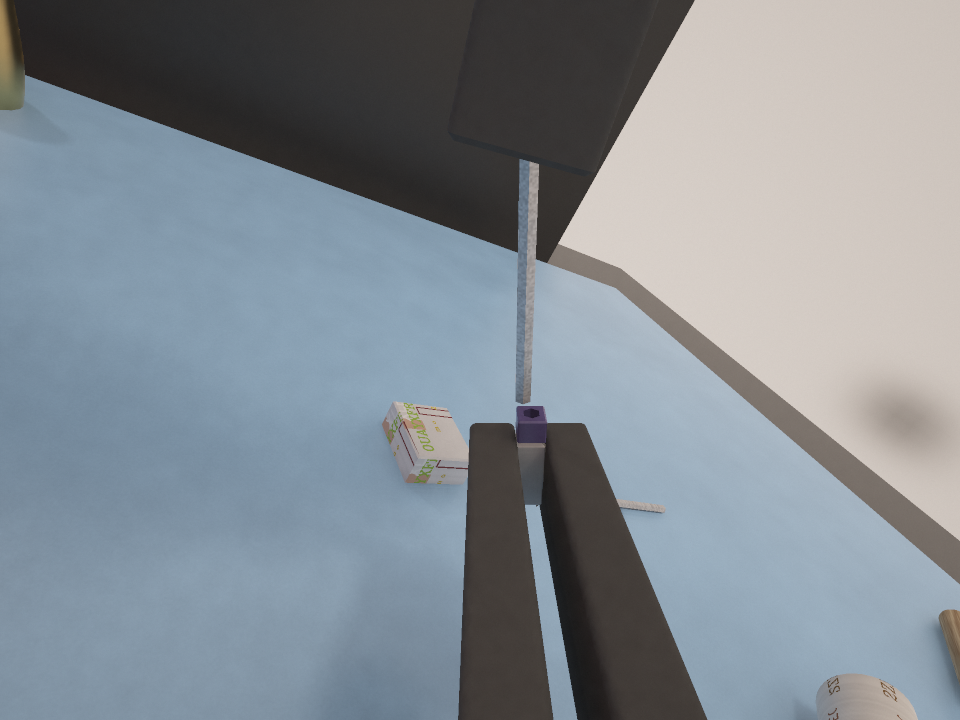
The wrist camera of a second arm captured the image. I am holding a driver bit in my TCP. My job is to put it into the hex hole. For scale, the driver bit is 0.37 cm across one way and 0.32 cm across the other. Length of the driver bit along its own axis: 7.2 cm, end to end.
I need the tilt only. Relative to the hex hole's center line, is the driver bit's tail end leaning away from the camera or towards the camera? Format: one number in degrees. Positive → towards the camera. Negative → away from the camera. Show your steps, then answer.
Leading end at [522, 399]
30 mm back along its center line: [526, 269]
If it were straight, that would be at [528, 263]
The difference has a component of 4.7 px towards the camera
At about 1.67 px/mm, that's 4.7 / 1.67 = 2.8 mm
Its tail end leans asin(2.8 / 30) = 5° that way, so its leading end points away from the camera
Answer: 5
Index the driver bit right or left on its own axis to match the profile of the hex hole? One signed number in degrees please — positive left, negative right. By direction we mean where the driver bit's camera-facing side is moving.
-3
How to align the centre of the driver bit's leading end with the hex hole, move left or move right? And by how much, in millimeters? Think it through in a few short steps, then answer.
Leading end at [522, 399], hex hole at [531, 413]
Gap along the axis ≈ 3.4 mm
Pushed straight in, it lands at [522, 413]
Its miss has a component of 9.2 px left
Scale that way ≈ 4.64 px/mm
Offset = 9.2 / 4.64 = 2.0 mm
Answer: 2.0 mm right
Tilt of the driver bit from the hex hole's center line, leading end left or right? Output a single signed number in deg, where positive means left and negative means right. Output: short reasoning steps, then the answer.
Leading end at [522, 399]
30 mm back along its center line: [526, 269]
If it were straight, that would be at [528, 263]
The difference has a component of 1.9 px left
At about 5.4 px/mm, that's 1.9 / 5.4 = 0.4 mm
Its tail end leans asin(0.4 / 30) = 1° that way, so its leading end points right
Answer: -1
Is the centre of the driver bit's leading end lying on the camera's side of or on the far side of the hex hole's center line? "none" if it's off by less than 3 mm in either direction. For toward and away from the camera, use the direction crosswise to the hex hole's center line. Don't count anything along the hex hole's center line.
none
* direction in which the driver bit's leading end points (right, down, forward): [0.02, 0.84, 0.54]
